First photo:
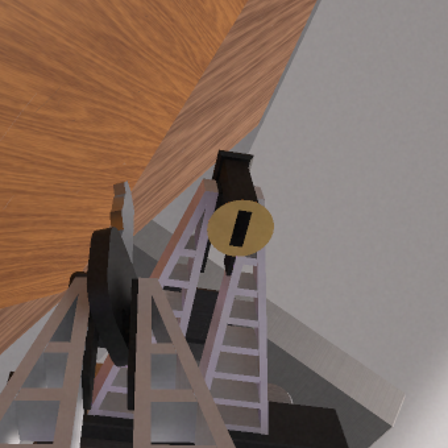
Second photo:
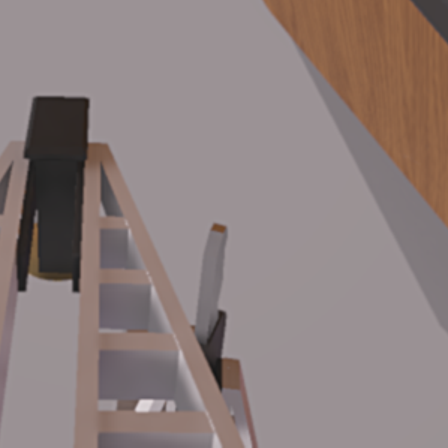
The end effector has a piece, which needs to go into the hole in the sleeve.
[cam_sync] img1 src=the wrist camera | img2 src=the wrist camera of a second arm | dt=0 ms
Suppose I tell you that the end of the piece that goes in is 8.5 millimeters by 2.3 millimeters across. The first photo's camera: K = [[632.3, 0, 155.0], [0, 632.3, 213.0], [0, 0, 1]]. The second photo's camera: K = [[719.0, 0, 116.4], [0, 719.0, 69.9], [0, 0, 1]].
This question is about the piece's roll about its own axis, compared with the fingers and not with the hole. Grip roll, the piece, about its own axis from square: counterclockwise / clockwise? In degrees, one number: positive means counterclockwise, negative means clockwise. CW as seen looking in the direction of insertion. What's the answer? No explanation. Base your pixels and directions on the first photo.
+15

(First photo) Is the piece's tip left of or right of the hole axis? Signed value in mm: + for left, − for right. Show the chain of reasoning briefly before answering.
Tip at (123, 186), hole at (240, 228)
Gap along the axis ≈ 1.4 mm
Pushed straight in, it lands at (123, 183)
Its miss has a component of 112.5 px left
Scale that way ≈ 4.71 px/mm
Offset = 112.5 / 4.71 = 23.9 mm
Answer: +23.9

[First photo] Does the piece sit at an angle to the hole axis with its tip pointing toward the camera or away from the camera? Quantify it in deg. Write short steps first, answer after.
If it were straight, the piece would be seen about 28° from end-on
It's seen about 37° from end-on
Its tail end leans 37 - 28 = 9° away from the camera, so its tip points toward the camera
Answer: Toward, 9°

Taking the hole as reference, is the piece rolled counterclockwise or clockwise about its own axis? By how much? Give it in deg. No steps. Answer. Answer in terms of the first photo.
Counterclockwise, 24°

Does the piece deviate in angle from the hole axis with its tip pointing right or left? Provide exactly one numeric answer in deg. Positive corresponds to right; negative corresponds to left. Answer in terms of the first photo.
+1

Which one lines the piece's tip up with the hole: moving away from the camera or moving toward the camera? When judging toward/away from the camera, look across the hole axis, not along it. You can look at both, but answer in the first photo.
Away
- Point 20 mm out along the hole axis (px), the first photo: (253, 285)
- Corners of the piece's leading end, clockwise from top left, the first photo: (116, 183), (127, 180), (130, 190), (119, 192)
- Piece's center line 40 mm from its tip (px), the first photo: (114, 339)
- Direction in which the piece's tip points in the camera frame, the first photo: [0.00, -0.63, 0.77]
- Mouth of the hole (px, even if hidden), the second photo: (59, 247)
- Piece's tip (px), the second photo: (218, 227)
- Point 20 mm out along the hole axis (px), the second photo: (59, 336)
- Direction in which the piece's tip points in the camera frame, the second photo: [0.06, -0.94, -0.34]
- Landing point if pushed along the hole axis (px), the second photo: (219, 221)

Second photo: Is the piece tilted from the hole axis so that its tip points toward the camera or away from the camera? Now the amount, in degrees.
Away, 8°

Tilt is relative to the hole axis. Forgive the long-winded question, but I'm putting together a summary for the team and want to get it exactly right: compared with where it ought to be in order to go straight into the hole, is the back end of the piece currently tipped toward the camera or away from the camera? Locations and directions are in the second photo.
Toward
